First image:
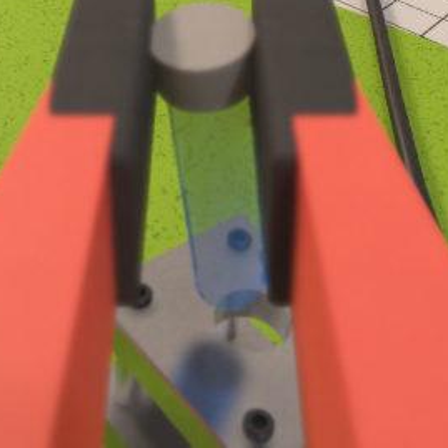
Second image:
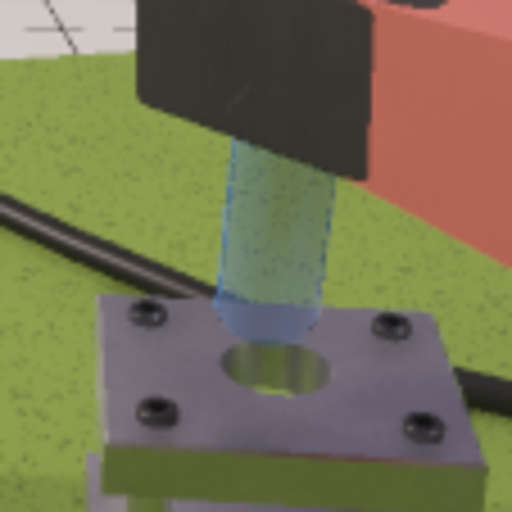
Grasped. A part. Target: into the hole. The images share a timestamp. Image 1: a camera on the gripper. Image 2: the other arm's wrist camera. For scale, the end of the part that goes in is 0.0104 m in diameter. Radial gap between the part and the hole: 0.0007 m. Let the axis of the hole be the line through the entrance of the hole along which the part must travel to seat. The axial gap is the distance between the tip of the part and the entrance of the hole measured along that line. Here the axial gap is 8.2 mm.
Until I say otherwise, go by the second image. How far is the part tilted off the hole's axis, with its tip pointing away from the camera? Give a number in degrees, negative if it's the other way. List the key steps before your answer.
If it were straight, the part would be seen about 63° from end-on
It's seen about 48° from end-on
Its upper end leans 63 - 48 = 15° towards the camera, so its tip points away from the camera
Final answer: +15
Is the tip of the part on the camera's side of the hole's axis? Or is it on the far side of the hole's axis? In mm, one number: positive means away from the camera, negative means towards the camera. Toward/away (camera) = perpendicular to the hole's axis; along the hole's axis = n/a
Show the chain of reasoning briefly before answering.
The second image: tip at [265, 314], hole at [276, 366]
The first image: tip at [230, 281], hole at [252, 319]
Let g be the gap along the axis, d the offset away from the second image's camera, and s the offset to the right in the second image
s ≈ -1.5 mm
In the second image it looks 5.2 mm out along the axis: 0.88 g + 0.48 d = 5.2
In the first image it looks -4.1 mm across the axis (right is positive): 0.71 d + 0.7 s = -4.1
Solving: g = 8.3 mm, d = -4.3 mm
Final answer: -4.3
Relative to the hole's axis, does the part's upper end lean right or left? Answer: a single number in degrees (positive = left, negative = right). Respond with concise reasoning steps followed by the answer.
Tip at [265, 314]
10 mm back along its center line: [274, 241]
If it were straight, that would be at [273, 226]
The difference has a component of 2.2 px right
At about 10.13 px/mm, that's 2.2 / 10.13 = 0.2 mm
Its upper end leans asin(0.2 / 10) = 1° that way, so its tip points left
Final answer: -1
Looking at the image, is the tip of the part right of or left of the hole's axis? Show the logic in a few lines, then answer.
Tip at [265, 314], hole at [276, 366]
Gap along the axis ≈ 8.2 mm
Pushed straight in, it lands at [259, 384]
Its miss has a component of 14.9 px left
Scale that way ≈ 9.74 px/mm
Offset = 14.9 / 9.74 = 1.5 mm
Final answer: left
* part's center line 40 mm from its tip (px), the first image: [206, 78]
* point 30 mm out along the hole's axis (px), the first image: [283, 161]
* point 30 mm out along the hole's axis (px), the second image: [300, 105]
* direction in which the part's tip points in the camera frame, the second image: [0.02, 0.82, 0.57]
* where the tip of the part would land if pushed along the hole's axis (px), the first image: [223, 322]
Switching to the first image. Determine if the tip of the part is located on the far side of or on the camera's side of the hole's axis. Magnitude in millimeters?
camera's side, 1.8 mm
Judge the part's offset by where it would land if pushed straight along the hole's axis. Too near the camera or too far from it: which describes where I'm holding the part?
Too near the camera.
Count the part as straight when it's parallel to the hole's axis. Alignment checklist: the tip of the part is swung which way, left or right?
right
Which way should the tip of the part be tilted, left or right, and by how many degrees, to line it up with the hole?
Left, 10 degrees
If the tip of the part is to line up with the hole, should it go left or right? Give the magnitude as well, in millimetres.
right, 4.2 mm
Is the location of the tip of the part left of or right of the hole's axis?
left
